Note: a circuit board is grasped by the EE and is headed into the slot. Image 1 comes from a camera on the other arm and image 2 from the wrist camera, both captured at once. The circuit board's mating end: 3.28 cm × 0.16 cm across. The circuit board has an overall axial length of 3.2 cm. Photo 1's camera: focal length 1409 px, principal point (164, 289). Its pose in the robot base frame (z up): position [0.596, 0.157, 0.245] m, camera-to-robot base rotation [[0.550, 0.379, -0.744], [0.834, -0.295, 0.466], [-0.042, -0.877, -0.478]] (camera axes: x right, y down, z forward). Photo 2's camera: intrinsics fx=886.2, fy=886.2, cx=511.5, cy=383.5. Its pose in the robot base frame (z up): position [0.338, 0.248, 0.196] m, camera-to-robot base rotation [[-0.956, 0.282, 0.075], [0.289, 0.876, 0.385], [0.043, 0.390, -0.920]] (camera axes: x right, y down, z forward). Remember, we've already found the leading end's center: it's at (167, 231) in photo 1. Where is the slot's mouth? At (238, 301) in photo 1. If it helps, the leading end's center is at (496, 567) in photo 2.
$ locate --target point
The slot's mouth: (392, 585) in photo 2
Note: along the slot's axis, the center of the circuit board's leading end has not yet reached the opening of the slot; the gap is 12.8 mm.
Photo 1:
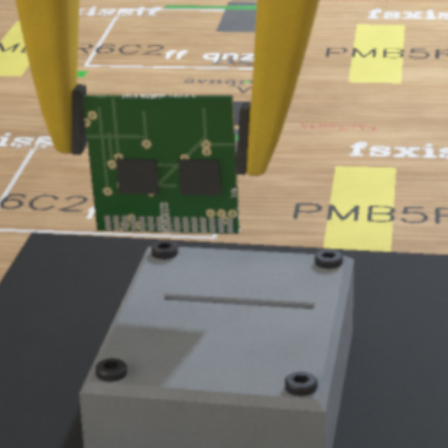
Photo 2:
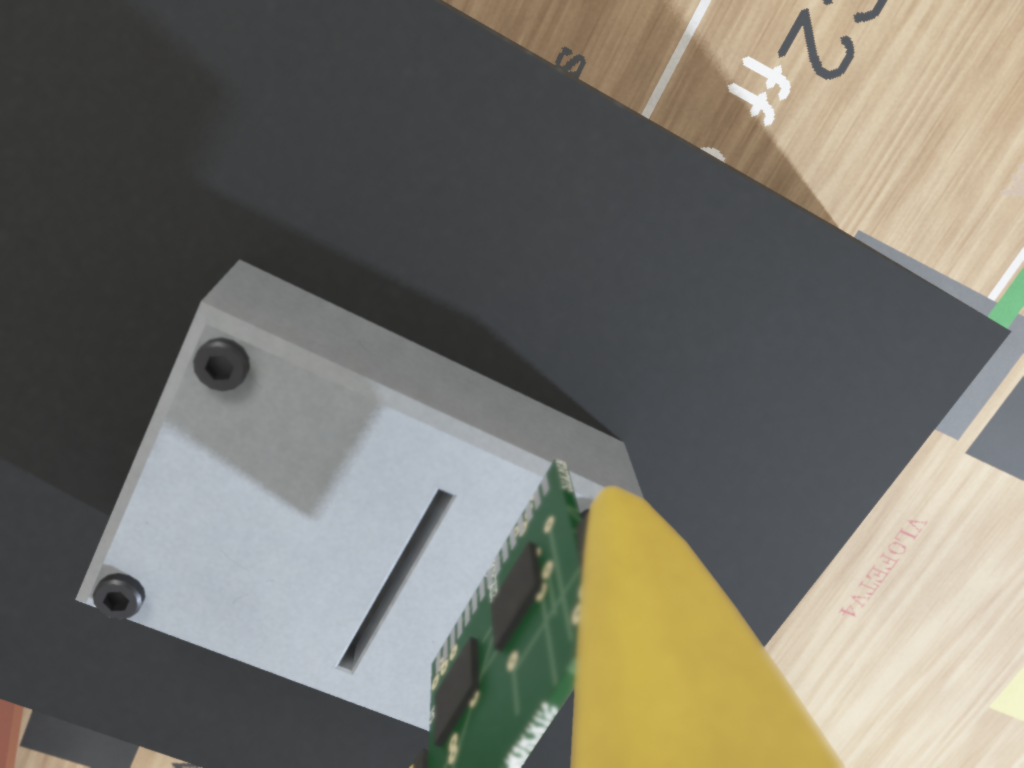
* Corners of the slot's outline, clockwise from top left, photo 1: (165, 294), (314, 303), (312, 308), (163, 299)
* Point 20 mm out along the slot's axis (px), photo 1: (236, 220)
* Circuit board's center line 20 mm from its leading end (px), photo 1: (161, 149)
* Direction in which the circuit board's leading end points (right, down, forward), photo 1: [0.07, 0.88, 0.47]
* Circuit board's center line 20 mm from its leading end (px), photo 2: (504, 674)
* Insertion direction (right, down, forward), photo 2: [-0.04, -0.39, 0.92]
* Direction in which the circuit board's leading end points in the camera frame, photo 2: [-0.06, -0.36, 0.93]
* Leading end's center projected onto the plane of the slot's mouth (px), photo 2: (493, 512)
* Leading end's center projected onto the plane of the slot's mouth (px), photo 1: (170, 281)
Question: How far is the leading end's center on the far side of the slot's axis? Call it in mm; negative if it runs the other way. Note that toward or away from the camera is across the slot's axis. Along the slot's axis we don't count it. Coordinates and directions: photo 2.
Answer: -13
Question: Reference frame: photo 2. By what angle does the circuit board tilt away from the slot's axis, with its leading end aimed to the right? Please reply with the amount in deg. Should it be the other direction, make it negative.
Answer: -0.8
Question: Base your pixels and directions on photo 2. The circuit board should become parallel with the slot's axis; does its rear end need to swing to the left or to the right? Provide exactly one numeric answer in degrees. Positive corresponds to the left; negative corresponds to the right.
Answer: +0.8
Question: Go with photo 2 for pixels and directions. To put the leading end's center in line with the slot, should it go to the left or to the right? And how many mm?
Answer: 14 mm left
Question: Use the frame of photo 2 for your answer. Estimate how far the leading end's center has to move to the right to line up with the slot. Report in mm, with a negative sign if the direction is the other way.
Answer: -14
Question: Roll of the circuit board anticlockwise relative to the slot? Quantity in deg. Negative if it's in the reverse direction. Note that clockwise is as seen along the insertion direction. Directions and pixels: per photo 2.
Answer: 0.0
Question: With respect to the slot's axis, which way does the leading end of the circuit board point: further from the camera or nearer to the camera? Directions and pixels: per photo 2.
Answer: Further
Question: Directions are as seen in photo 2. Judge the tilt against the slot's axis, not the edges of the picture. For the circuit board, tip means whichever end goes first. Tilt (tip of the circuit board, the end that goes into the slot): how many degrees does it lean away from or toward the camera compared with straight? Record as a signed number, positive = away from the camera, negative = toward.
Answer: 1.7°
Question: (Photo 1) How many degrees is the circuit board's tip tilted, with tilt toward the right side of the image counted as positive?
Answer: 1.8°
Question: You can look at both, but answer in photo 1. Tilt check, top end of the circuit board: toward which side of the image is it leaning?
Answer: Left
